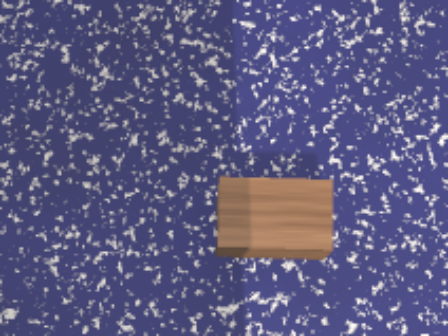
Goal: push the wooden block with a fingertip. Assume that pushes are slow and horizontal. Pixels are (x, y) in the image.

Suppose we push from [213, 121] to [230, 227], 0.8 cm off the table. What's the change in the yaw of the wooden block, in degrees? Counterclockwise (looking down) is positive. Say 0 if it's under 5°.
41
